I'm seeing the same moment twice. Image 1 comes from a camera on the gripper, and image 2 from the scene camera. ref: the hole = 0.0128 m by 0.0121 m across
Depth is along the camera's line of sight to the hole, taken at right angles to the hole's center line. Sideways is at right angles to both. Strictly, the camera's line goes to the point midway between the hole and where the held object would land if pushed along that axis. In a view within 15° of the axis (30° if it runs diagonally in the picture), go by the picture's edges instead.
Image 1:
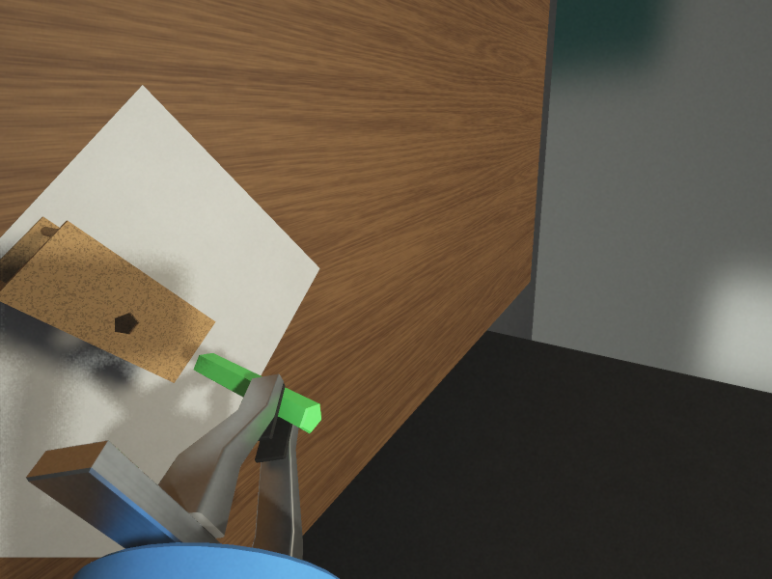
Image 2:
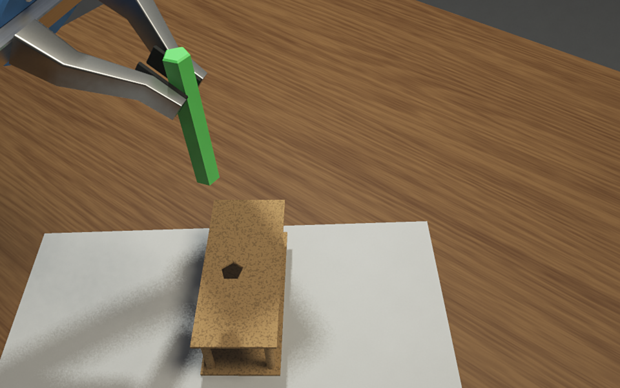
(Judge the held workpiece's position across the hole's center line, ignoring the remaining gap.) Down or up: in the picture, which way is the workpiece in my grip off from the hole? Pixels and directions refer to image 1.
down
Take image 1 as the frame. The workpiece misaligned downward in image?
Yes
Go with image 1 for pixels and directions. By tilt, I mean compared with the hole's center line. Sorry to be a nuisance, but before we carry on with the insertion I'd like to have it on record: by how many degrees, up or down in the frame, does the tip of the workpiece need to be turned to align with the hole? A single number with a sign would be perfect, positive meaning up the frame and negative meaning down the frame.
-2°
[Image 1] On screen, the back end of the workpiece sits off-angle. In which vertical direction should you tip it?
Up
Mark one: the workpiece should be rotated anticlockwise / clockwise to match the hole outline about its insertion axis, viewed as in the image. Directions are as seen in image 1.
anticlockwise
